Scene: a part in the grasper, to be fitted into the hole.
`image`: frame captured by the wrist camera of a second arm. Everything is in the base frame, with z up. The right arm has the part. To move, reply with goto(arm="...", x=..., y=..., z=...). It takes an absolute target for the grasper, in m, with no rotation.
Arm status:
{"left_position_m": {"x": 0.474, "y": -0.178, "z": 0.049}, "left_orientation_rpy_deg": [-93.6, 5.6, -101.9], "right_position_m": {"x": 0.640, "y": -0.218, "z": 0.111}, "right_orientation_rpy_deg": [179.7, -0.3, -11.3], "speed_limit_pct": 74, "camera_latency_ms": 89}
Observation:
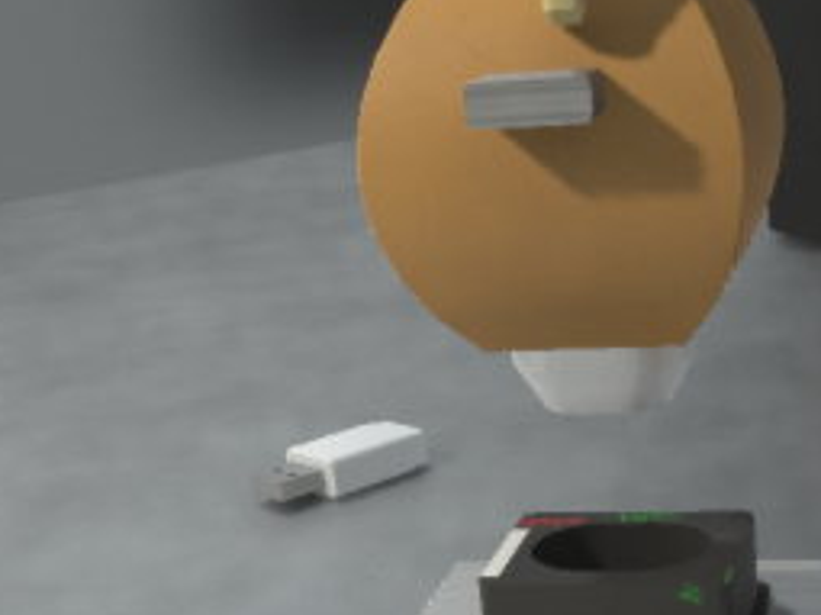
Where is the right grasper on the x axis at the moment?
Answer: 0.640
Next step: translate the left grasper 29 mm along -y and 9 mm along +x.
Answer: goto(arm="left", x=0.483, y=-0.207, z=0.049)
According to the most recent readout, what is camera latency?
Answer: 89 ms
